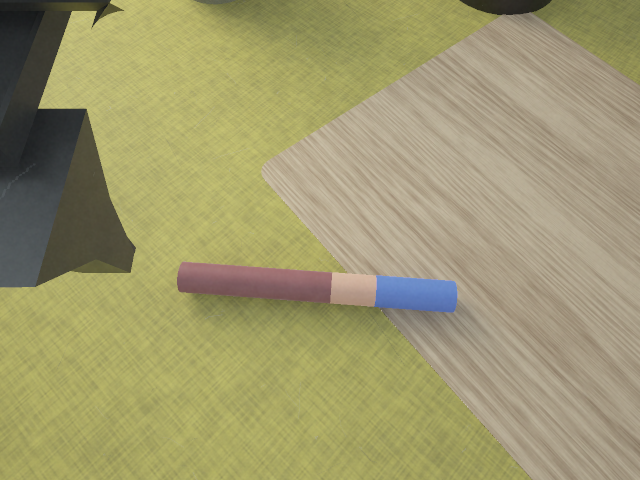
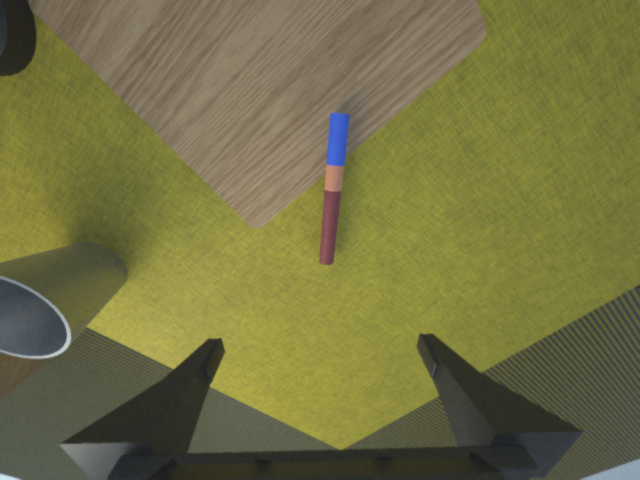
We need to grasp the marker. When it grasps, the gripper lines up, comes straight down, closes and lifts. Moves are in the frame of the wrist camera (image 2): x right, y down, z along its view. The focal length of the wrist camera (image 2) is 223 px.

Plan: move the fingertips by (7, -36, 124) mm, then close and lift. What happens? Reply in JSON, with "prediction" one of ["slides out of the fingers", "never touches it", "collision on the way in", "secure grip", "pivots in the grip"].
{"prediction": "secure grip"}

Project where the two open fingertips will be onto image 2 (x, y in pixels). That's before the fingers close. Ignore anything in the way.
(278, 258) and (373, 256)

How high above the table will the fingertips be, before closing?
5 mm

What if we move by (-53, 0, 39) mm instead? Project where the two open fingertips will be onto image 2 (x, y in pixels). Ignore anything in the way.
(173, 318) and (319, 315)

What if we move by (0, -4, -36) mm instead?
(182, 378) and (459, 372)
